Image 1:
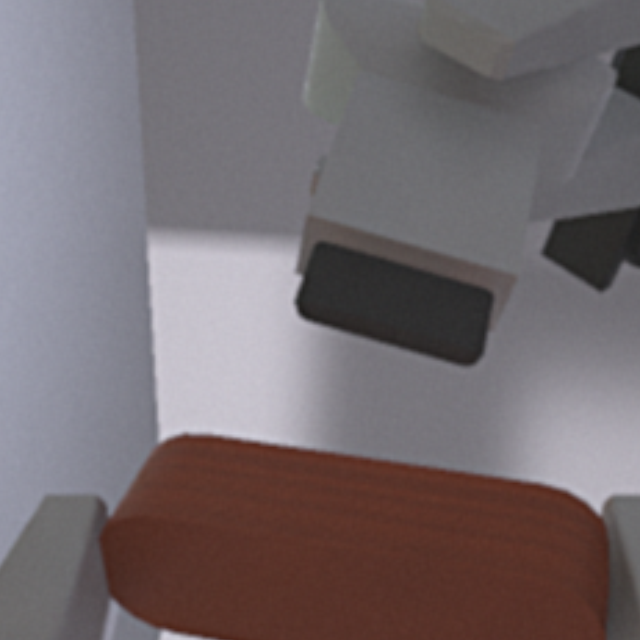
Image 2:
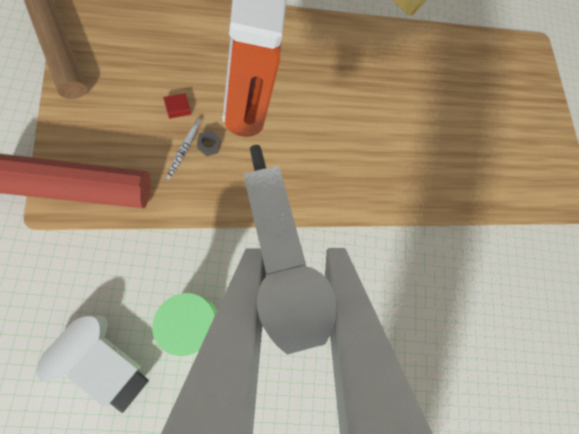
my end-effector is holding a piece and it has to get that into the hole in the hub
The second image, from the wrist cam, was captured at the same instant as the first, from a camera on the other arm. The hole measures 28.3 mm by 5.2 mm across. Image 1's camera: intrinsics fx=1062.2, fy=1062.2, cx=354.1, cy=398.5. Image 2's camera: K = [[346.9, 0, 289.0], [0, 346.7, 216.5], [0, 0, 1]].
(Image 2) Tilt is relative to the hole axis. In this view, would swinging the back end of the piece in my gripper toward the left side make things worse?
No
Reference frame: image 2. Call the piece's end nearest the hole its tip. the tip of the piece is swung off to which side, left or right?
left
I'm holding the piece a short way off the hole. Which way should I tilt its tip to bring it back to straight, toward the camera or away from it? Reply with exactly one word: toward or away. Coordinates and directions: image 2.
away
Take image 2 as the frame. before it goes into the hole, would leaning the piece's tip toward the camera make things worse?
yes
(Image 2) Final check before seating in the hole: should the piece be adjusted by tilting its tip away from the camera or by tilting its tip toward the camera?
It should be adjusted by tilting its tip 2° away from the camera.
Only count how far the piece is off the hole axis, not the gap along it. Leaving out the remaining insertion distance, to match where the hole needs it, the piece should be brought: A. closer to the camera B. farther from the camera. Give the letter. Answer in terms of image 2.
A
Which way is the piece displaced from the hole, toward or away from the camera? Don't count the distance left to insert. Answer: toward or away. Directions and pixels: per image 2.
away
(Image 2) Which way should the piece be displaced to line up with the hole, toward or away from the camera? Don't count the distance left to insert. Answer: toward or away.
toward
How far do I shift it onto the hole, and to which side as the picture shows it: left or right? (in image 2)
3.6 mm to the left
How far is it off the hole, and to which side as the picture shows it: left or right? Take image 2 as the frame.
3.6 mm to the right
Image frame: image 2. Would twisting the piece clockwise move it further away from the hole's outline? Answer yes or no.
No
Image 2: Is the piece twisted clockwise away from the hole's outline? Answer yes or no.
No
